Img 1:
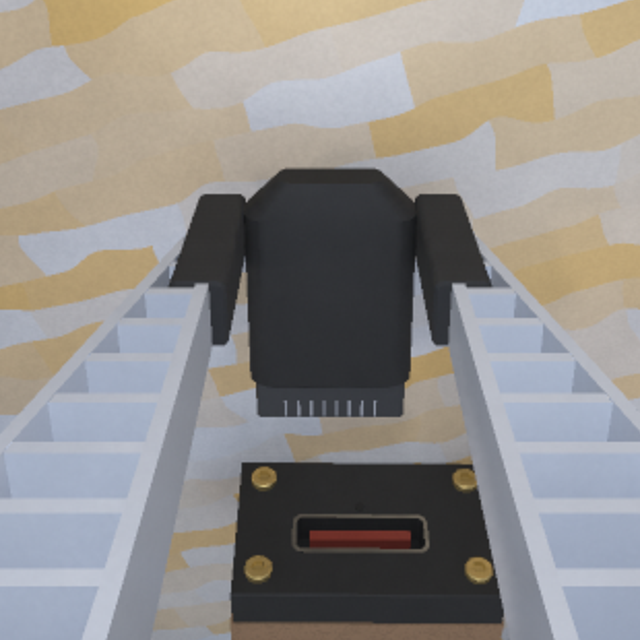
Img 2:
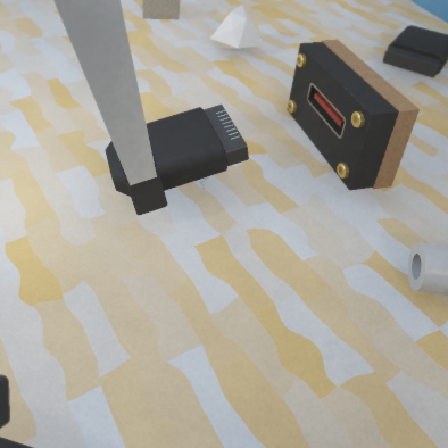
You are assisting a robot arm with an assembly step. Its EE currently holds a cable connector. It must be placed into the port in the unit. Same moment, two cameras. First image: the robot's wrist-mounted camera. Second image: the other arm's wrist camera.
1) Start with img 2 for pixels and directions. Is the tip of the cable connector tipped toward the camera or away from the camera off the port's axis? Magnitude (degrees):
Toward, 7.1°
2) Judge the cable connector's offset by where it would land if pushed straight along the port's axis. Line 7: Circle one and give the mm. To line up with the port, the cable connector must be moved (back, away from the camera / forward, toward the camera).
Back, away from the camera, 5.8 mm
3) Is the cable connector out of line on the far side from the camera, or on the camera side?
On the camera side, 5.8 mm.
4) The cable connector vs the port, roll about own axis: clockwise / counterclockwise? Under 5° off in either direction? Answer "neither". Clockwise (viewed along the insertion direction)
neither
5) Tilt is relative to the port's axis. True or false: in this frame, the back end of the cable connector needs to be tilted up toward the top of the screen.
True
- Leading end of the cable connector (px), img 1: [330, 406]
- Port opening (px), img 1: [360, 533]
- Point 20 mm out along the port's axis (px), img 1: [364, 475]
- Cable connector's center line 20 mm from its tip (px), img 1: [330, 315]
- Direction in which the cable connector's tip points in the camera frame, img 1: [0.00, 0.91, 0.40]
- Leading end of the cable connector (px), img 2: [234, 130]
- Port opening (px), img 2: [325, 109]
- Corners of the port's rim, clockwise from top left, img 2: [311, 83], [345, 120], [340, 137], [307, 99]
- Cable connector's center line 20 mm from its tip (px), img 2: [183, 146]
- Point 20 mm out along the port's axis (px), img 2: [278, 113]
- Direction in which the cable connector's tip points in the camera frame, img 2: [0.95, -0.30, 0.11]
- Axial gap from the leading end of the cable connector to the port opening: 40.6 mm
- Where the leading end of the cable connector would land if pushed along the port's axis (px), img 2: [333, 120]
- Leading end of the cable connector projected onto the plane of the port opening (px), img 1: [326, 530]
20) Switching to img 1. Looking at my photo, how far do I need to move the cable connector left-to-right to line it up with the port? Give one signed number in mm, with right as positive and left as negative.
+7.5 mm
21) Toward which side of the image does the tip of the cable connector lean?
Right
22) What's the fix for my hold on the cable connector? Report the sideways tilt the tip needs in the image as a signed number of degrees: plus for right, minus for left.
-1.9°
